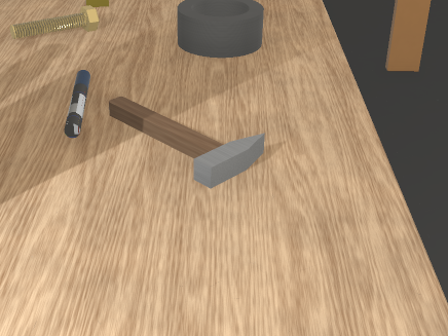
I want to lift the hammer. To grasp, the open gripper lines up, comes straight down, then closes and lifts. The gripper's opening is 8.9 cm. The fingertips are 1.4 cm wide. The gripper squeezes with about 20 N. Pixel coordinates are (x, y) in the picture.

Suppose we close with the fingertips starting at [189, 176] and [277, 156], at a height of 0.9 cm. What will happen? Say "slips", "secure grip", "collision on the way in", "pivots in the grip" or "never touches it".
slips
